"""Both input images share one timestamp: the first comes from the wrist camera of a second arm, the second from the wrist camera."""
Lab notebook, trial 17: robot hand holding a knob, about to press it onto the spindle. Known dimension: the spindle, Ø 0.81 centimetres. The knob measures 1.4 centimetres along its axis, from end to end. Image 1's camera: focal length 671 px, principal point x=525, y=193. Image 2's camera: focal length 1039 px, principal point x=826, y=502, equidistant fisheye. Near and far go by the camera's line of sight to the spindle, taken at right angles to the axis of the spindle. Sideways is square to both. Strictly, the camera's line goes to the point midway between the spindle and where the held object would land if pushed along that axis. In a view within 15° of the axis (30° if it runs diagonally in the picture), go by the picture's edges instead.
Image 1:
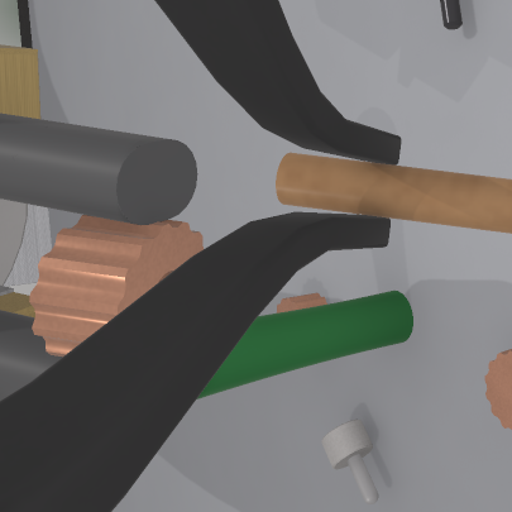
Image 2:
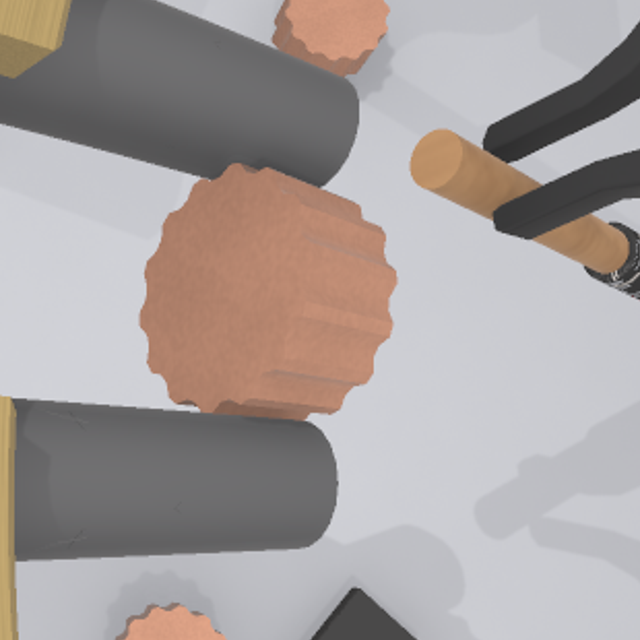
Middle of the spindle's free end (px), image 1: x=288, y=178
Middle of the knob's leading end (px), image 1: x=169, y=295
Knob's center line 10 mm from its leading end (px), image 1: x=112, y=287
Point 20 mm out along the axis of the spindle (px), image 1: x=165, y=163
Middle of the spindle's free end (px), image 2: x=435, y=158
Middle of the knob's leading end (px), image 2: x=307, y=307
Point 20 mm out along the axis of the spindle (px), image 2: x=341, y=109
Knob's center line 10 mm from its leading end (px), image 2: x=245, y=292
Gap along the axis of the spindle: 21 mm
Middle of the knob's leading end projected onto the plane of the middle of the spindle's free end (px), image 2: x=413, y=334
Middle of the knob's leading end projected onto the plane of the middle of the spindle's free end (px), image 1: x=288, y=312
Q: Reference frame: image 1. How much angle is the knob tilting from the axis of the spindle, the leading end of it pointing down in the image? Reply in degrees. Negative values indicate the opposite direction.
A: 0
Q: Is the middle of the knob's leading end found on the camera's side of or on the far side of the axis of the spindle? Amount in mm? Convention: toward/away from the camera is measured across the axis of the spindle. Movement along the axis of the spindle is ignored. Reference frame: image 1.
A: Far side, 9 mm
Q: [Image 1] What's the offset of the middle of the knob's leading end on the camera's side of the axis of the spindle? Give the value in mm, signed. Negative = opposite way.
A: -9
